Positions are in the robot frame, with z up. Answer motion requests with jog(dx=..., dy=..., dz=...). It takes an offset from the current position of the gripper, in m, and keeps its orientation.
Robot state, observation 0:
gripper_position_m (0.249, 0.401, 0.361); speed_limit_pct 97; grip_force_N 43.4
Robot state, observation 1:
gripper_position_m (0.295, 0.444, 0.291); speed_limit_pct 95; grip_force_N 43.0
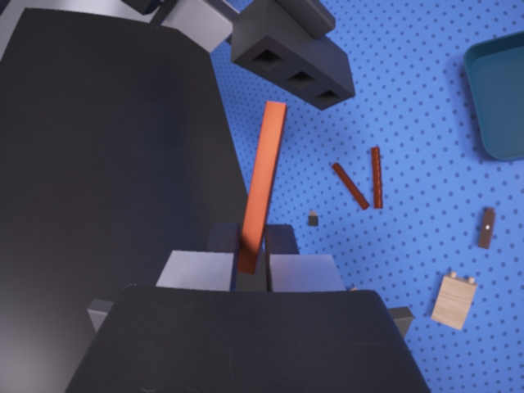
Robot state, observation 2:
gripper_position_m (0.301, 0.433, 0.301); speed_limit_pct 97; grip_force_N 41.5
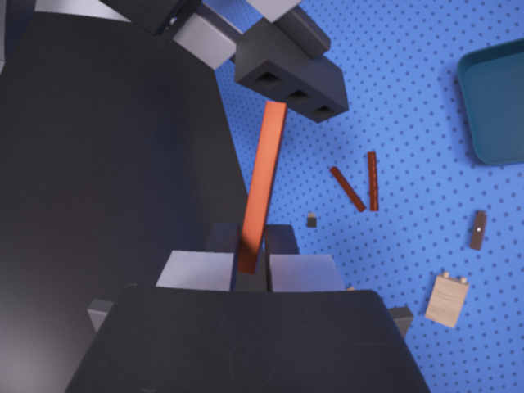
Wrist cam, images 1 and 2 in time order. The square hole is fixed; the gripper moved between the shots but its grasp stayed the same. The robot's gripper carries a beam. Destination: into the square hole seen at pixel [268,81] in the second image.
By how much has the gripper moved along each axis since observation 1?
(0.006, -0.011, 0.010)
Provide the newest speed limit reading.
97%
